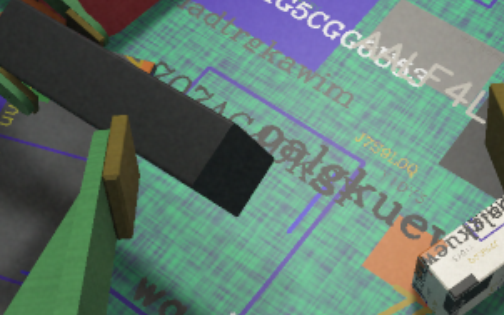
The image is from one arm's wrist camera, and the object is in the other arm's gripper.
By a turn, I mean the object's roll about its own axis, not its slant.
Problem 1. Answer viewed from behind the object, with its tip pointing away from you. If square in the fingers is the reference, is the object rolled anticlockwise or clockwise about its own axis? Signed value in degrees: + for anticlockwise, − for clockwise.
-19
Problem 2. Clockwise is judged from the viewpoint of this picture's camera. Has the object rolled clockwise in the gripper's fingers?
No
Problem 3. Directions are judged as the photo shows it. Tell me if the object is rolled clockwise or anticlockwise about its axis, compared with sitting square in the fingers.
Anticlockwise
